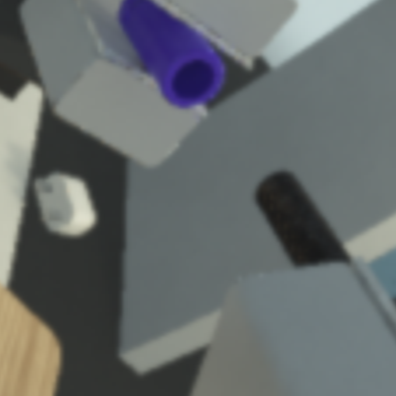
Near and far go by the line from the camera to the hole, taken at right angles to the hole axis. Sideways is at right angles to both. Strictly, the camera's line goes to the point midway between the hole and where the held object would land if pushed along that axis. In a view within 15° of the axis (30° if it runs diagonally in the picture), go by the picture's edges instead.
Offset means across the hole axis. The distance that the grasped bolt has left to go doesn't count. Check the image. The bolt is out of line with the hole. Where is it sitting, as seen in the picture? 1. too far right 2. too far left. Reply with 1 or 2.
1

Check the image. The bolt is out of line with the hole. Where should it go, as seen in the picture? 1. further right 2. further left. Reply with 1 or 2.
2

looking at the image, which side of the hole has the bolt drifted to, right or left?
right

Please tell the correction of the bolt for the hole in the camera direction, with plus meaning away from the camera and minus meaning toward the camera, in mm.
-2.0 mm
